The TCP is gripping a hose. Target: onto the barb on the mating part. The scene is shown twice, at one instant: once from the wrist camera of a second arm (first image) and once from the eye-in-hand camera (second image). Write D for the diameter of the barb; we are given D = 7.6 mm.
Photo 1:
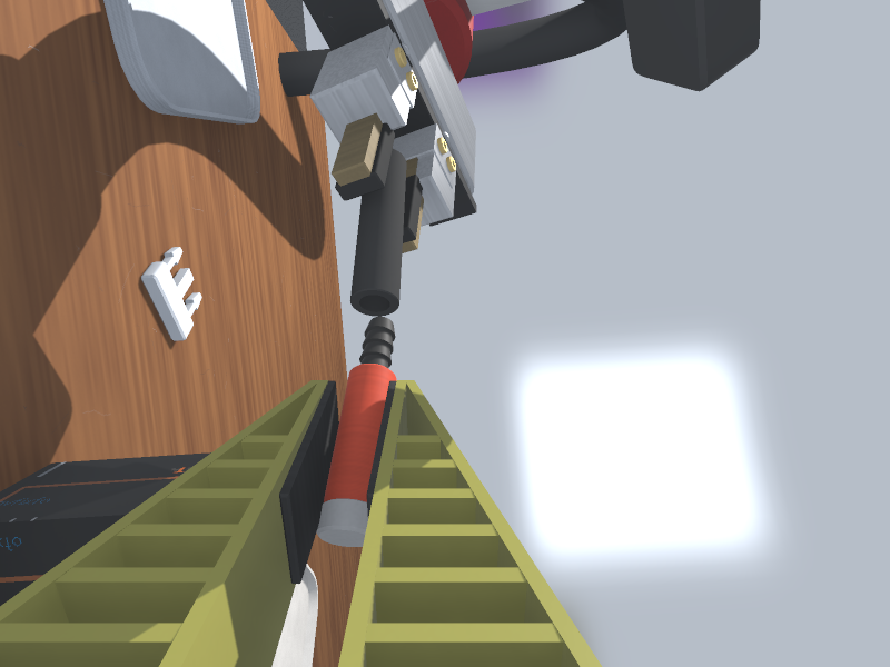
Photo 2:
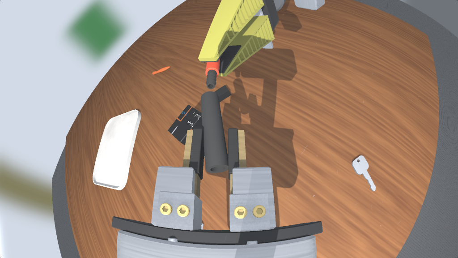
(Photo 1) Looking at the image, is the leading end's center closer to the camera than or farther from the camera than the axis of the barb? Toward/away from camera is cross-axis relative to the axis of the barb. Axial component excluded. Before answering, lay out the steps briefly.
Photo 1: leading end at (374, 303), barb at (381, 324)
Photo 2: leading end at (209, 97), barb at (210, 86)
Let g be the gap along the axis, d the offset away from photo 1's camera, and s the offset to the right in photo 1
s ≈ -2.6 mm
In photo 1 it looks 5.0 mm out along the axis: 0.78 g - 0.62 d - 0.01 s = 5.0
In photo 2 it looks 8.2 mm out along the axis: 0.67 g + 0.51 d - 0.54 s = 8.2
Solving: g = 8.3 mm, d = 2.4 mm
=> farther
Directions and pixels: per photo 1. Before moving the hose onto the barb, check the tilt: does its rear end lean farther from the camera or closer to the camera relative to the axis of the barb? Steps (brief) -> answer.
Leading end at (374, 303)
30 mm back along its center line: (381, 217)
If it were straight, that would be at (388, 227)
The difference has a component of 9.0 px closer to the camera
At about 2.63 px/mm, that's 9.0 / 2.63 = 3.4 mm
Its rear end leans asin(3.4 / 30) = 7° that way, so its leading end points farther from the camera
=> closer
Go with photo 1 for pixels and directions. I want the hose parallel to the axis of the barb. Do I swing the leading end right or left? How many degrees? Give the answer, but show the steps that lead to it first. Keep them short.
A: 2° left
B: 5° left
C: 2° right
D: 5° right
Leading end at (374, 303)
30 mm back along its center line: (381, 217)
If it were straight, that would be at (388, 227)
The difference has a component of 8.4 px left
At about 3.45 px/mm, that's 8.4 / 3.45 = 2.4 mm
Its rear end leans asin(2.4 / 30) = 5° that way, so its leading end points right
=> B
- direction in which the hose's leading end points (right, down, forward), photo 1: [0.00, 0.86, -0.51]
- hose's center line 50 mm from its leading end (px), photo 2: (217, 164)
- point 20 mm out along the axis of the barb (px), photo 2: (208, 106)
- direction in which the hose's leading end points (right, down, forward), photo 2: [-0.15, -0.83, 0.54]
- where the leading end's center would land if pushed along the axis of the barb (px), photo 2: (210, 89)
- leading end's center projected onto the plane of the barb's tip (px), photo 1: (370, 328)
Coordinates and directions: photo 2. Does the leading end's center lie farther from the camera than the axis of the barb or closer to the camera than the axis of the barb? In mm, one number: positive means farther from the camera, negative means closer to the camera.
3.6
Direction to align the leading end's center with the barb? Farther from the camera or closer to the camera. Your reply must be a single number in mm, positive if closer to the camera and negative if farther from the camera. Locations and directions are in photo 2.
3.6
